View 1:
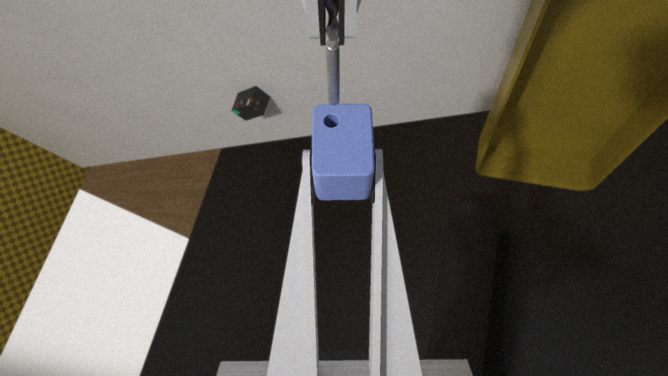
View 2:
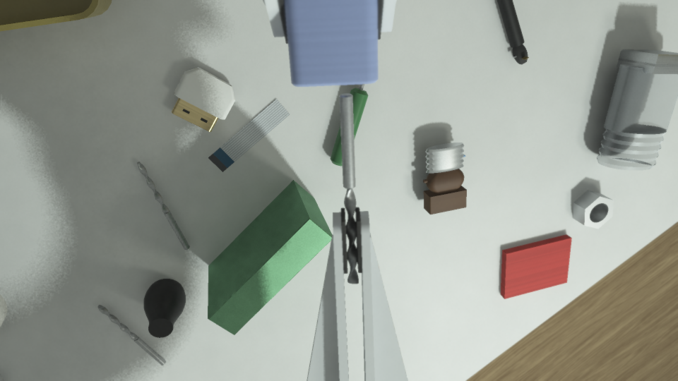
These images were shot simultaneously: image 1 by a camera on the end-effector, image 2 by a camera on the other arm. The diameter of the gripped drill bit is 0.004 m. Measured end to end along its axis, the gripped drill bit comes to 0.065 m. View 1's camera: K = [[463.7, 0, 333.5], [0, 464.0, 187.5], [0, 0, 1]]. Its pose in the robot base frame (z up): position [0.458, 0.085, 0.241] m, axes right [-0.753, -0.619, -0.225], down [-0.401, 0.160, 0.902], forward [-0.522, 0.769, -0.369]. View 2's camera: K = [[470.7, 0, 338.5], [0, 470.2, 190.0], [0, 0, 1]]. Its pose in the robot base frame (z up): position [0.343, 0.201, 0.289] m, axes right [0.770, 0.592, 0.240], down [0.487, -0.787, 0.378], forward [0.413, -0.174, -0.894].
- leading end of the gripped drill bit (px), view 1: (333, 101)
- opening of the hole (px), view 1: (331, 120)
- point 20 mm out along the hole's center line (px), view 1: (330, 87)
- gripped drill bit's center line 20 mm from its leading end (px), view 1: (333, 64)
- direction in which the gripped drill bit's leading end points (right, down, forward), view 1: [0.01, 0.38, 0.93]
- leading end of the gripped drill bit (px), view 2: (345, 94)
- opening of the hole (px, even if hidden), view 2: (348, 70)
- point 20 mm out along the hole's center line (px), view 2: (351, 139)
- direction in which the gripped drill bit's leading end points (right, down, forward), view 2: [-0.04, -0.92, -0.39]
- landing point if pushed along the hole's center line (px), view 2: (344, 69)
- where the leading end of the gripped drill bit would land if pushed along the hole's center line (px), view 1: (334, 112)
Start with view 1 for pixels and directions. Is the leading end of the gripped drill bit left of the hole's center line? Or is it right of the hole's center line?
right
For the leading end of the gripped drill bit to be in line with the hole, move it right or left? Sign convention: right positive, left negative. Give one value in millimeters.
-1.1
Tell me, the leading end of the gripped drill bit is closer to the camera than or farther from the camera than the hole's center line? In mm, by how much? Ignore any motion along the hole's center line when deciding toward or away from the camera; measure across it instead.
3.3 mm farther
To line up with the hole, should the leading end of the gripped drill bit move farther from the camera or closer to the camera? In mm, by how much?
3.3 mm closer
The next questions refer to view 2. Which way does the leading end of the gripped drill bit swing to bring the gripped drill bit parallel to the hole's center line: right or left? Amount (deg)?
0 deg
